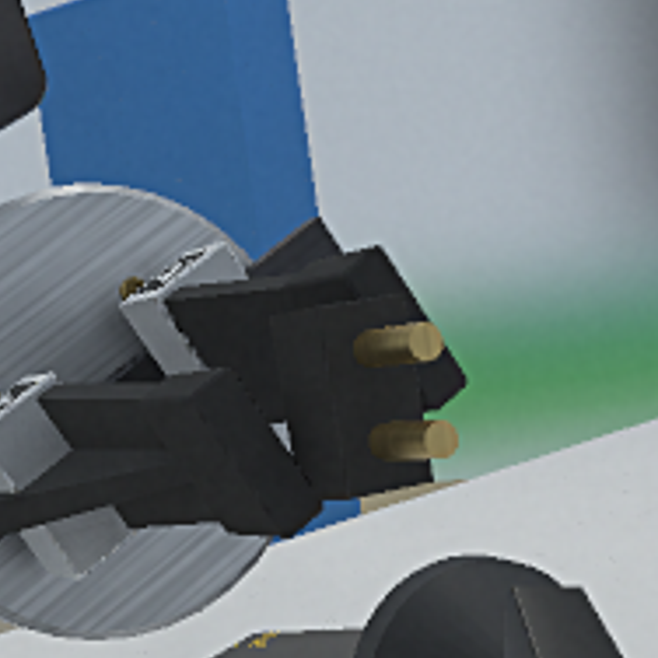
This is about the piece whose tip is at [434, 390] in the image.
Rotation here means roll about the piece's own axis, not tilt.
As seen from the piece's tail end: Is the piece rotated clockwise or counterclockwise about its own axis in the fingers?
counterclockwise
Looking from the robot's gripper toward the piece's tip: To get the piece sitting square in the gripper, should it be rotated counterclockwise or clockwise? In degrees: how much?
27° clockwise
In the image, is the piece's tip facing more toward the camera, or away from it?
toward
